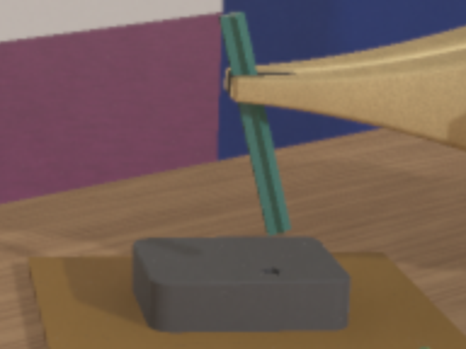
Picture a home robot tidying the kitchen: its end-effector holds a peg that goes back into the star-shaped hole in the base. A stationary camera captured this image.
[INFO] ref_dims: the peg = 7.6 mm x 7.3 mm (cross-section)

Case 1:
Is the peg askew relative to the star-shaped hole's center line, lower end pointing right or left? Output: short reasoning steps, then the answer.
Lower end at [278, 231]
50 mm back along its center line: [243, 75]
If it were straight, that would be at [285, 70]
The difference has a component of 41.8 px left
At about 3.45 px/mm, that's 41.8 / 3.45 = 12.1 mm
Its top leans asin(12.1 / 50) = 14° that way, so its lower end points right
Answer: right
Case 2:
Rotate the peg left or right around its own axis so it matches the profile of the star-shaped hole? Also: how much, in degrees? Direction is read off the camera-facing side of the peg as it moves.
Hard to tell from this view: somewhere between 33° left and 11° right. I'd look again from closer, or from another side.
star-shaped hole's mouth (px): [272, 270]
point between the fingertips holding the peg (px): [229, 84]
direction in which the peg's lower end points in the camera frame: [0.26, 0.95, 0.19]
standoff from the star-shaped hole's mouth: 15.1 mm
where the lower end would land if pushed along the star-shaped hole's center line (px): [276, 278]
